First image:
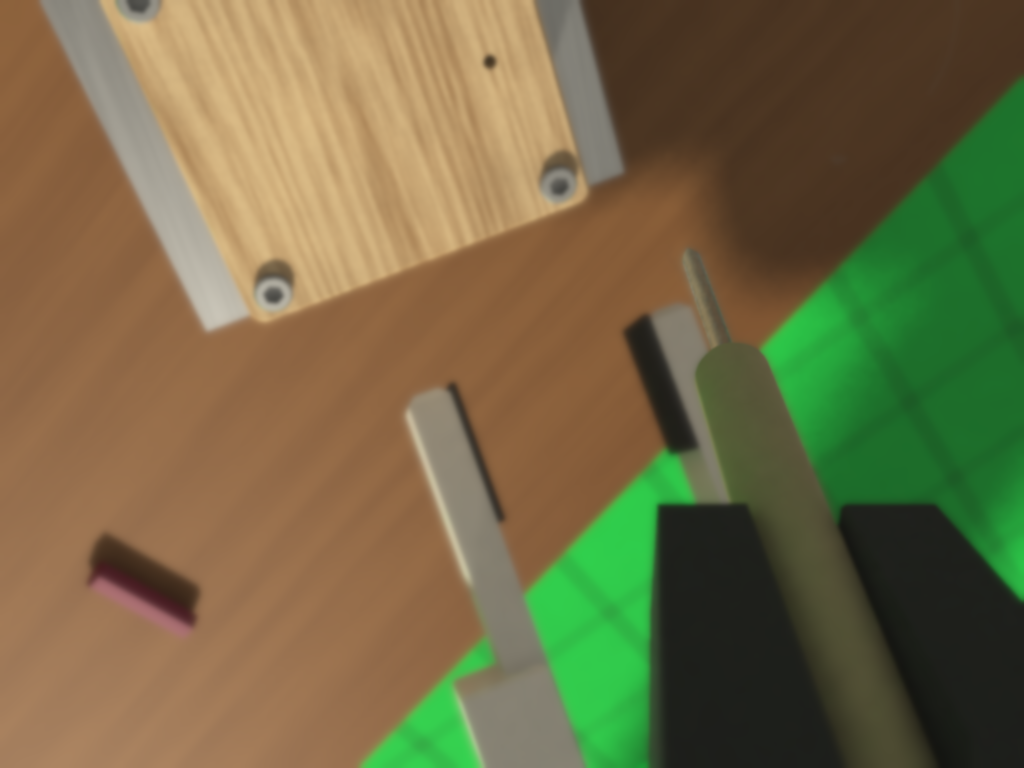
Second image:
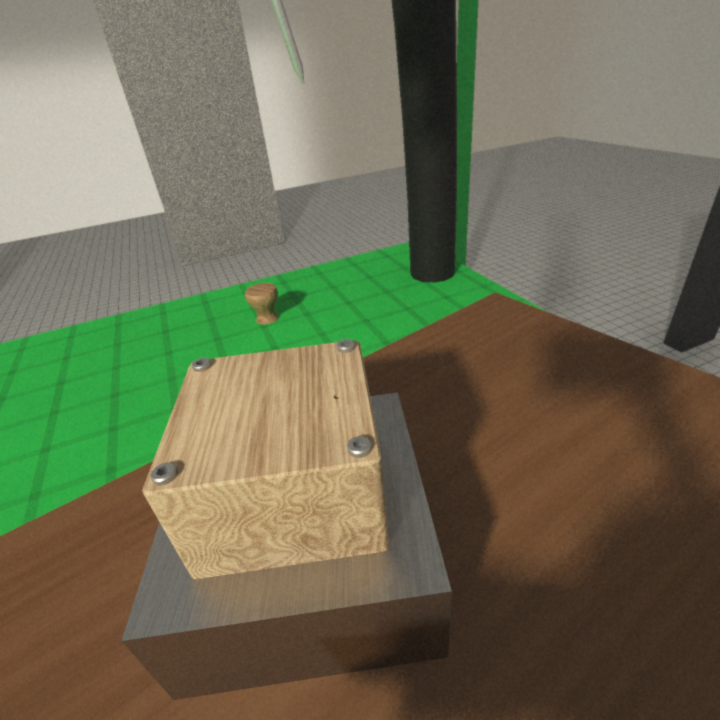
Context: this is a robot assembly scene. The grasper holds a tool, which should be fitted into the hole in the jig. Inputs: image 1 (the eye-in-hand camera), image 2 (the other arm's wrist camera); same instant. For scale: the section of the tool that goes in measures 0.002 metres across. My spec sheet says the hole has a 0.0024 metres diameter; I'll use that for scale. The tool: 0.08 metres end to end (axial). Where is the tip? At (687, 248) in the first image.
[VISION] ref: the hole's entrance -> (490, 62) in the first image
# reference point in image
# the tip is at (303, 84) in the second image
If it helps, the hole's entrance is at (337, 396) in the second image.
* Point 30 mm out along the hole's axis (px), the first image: (534, 112)
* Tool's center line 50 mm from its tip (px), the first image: (782, 517)
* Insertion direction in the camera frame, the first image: [-0.23, -0.47, 0.85]
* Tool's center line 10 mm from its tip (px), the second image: (284, 26)
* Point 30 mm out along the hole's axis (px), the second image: (324, 313)
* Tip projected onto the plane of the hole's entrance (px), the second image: (347, 396)
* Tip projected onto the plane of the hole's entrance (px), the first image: (509, 58)

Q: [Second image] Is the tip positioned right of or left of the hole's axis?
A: Right

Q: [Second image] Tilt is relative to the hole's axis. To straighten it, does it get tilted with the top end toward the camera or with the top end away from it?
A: Top toward

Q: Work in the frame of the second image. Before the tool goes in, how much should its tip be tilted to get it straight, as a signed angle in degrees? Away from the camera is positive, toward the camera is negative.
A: +5.1°

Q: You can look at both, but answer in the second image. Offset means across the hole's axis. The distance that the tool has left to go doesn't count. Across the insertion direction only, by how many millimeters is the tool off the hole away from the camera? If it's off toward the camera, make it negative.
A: -0.7 mm

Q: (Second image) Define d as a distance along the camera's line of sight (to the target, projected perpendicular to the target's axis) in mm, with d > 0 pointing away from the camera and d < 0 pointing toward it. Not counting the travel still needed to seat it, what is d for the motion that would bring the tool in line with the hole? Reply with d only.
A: 0.7
